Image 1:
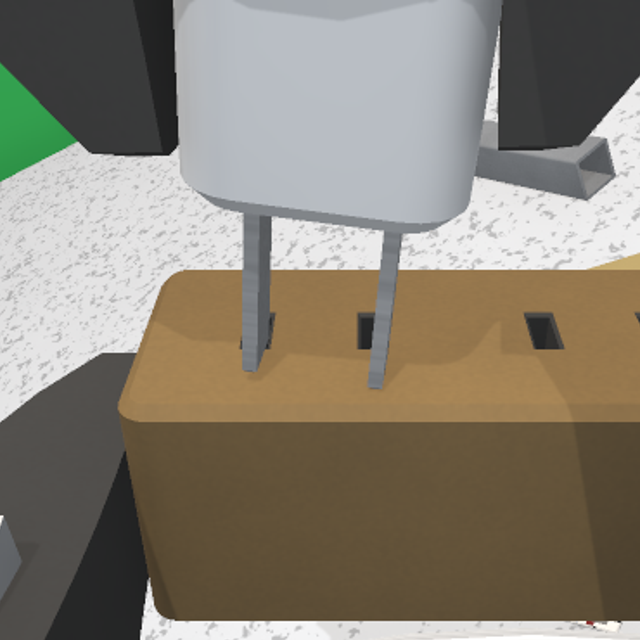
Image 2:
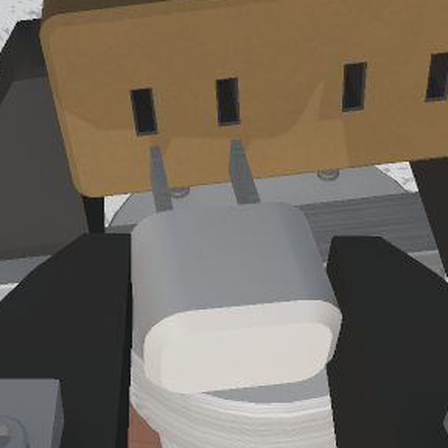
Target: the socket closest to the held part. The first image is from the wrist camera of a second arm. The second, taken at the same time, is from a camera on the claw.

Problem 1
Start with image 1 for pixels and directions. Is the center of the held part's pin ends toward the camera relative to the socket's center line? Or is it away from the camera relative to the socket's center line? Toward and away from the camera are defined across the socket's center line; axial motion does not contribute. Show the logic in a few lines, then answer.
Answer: Image 1: tip at (316, 365), socket at (315, 330)
Image 2: tip at (194, 157), socket at (186, 107)
Let g be the gap along the axis, d the offset away from image 1's camera, and s the offset to the right in image 1
s ≈ 0.0 mm
In image 1 it looks -3.6 mm out along the axis: 0.87 g + 0.5 d = -3.6
In image 2 it looks 7.8 mm out along the axis: 0.54 g - 0.84 d - 0.03 s = 7.8
Solving: g = 0.9 mm, d = -8.7 mm
Answer: Toward
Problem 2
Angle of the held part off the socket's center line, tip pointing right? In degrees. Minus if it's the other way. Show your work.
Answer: Tip at (316, 365)
30 mm back along its center line: (335, 68)
If it were straight, that would be at (306, 61)
The difference has a component of 28.5 px right
At about 11.96 px/mm, that's 28.5 / 11.96 = 2.4 mm
Its back end leans asin(2.4 / 30) = 5° that way, so its tip points left
Answer: -5
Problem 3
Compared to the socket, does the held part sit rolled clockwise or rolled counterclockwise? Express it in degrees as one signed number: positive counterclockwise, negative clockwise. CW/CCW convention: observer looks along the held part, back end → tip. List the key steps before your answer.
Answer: Across its tip, its midline runs from (248, 355) to (384, 374)
Matched to the socket, that would run from (247, 360) to (385, 369)
So it's rolled about 7° clockwise
Answer: -7
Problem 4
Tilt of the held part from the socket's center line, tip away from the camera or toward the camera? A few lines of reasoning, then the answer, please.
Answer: If it were straight, the held part would be seen about 58° from end-on
It's seen about 55° from end-on
Its back end leans 58 - 55 = 3° toward the camera, so its tip points away from the camera
Answer: Away
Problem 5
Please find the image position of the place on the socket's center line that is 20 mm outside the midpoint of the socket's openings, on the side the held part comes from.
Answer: (309, 152)
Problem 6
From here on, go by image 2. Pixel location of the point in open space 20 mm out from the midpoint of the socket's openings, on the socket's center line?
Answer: (195, 189)
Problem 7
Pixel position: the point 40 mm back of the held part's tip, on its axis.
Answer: (244, 353)
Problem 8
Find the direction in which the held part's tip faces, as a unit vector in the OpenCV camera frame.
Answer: [-0.15, -0.75, 0.65]
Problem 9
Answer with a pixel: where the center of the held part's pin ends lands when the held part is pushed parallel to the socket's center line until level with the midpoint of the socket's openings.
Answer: (193, 154)
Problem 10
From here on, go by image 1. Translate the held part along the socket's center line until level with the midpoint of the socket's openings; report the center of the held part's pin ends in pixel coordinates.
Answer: (316, 371)
